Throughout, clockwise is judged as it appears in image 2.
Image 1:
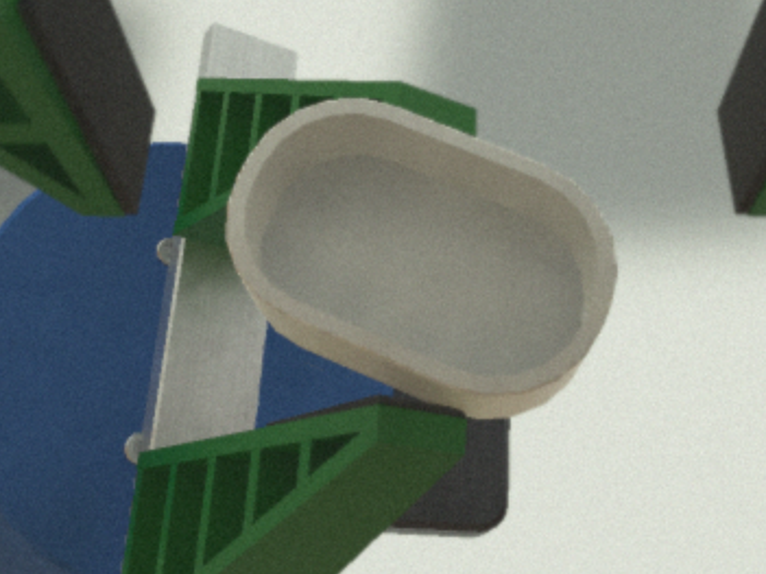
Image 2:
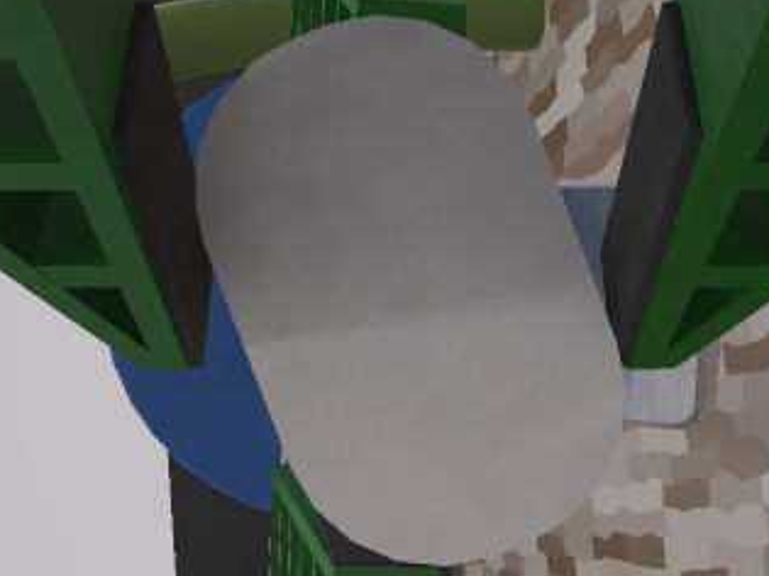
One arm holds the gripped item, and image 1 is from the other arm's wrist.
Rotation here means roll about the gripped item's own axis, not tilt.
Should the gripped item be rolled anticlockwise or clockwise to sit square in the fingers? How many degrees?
20.8° clockwise
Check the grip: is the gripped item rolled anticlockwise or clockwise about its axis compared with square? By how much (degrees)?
20.8° anticlockwise
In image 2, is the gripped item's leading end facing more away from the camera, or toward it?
away
